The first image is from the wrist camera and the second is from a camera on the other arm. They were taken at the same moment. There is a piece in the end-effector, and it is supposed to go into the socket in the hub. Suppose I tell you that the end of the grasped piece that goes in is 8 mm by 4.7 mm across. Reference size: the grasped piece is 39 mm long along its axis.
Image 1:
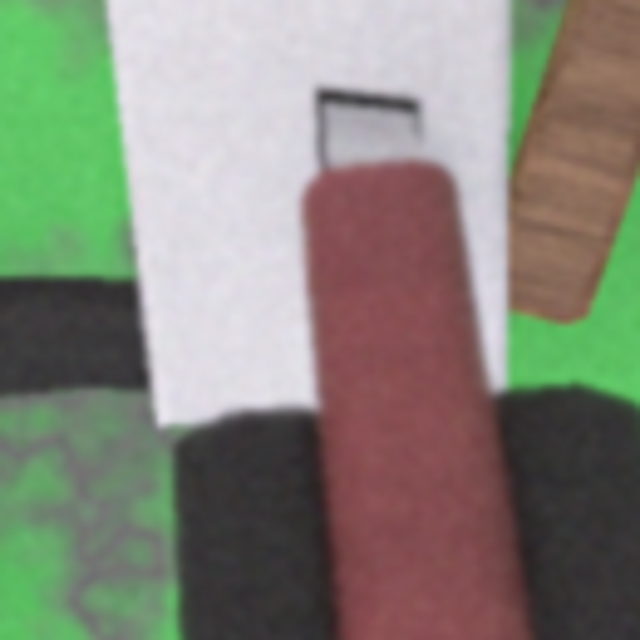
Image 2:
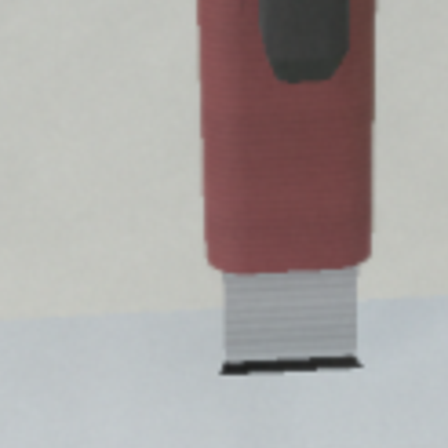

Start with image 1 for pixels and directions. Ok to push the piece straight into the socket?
Yes. It's lined up and straight, so slide it straight in.
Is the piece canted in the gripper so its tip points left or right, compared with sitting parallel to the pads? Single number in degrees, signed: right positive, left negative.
0
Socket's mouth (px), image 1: (369, 150)
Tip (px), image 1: (370, 157)
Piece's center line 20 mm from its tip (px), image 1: (403, 414)
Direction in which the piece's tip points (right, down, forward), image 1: [0.00, -0.71, 0.70]
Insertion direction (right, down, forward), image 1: [0.00, -0.71, 0.70]
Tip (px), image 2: (287, 342)
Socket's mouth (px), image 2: (287, 351)
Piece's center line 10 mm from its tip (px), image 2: (286, 192)
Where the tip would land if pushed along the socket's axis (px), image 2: (287, 351)
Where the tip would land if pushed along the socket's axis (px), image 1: (369, 150)
